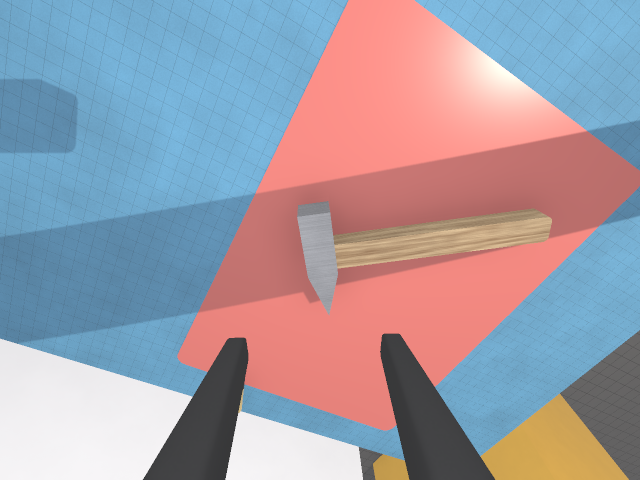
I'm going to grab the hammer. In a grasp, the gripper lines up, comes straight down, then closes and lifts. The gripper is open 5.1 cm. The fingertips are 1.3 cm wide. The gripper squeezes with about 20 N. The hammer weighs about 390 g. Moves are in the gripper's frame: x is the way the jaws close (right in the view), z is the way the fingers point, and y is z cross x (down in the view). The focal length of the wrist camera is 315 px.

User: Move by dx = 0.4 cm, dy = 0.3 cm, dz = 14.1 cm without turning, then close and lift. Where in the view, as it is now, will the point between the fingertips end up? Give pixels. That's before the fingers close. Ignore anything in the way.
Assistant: (317, 214)

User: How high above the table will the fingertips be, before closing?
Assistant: 0.7 cm

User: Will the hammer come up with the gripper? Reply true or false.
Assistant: true

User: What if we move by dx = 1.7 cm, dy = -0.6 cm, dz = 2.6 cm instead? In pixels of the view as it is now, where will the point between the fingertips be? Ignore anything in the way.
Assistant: (350, 290)

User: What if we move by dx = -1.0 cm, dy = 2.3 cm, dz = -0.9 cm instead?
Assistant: (289, 408)

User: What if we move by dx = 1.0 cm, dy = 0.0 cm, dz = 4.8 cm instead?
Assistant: (333, 275)

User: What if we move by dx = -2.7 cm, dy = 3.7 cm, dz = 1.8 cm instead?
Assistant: (260, 376)
